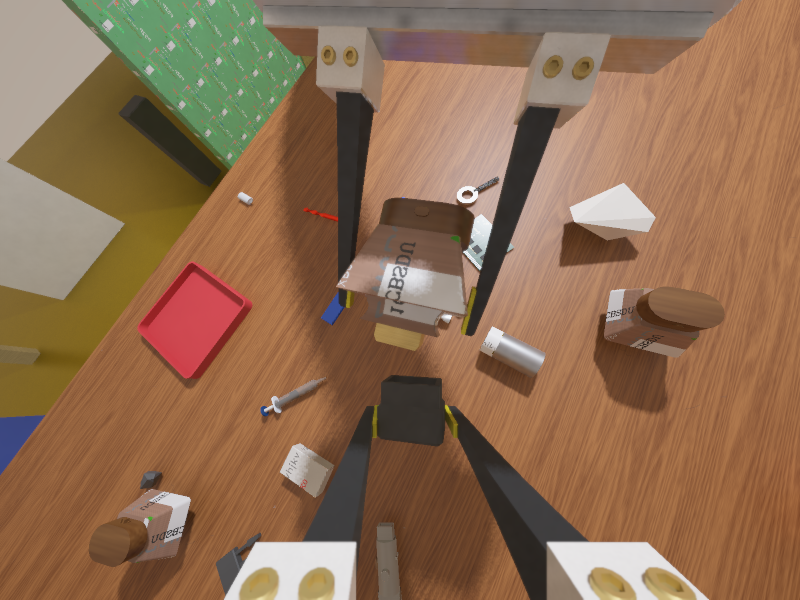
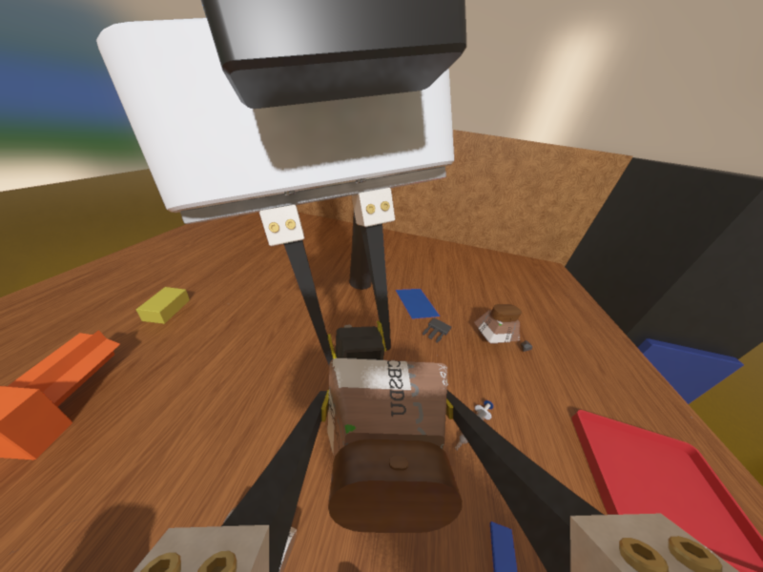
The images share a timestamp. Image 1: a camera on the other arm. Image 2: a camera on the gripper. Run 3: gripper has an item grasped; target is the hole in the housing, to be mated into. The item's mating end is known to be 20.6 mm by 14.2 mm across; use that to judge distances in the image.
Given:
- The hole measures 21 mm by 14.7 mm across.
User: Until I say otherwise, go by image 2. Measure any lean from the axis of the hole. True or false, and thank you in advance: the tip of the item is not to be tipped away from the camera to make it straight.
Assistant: True
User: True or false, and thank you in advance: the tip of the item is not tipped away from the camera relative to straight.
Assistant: False
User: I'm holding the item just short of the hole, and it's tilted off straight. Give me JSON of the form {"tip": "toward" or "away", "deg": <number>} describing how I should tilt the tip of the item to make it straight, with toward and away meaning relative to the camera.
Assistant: {"tip": "toward", "deg": 5.2}
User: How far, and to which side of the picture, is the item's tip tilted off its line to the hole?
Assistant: 10.9° to the right
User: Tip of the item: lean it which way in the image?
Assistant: Left
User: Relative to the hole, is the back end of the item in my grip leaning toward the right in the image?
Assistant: No
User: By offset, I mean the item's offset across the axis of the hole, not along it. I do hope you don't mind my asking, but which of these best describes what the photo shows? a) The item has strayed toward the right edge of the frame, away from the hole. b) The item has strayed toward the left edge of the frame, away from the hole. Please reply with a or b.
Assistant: a
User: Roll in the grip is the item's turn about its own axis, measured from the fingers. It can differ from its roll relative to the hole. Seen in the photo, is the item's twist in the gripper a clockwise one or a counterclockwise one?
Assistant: It's a clockwise twist.
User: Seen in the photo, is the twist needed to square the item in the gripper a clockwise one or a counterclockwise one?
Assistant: It's a counterclockwise twist.
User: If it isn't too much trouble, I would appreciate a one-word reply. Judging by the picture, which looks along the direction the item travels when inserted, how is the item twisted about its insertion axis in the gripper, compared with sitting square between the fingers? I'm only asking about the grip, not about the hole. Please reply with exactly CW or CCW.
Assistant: CW
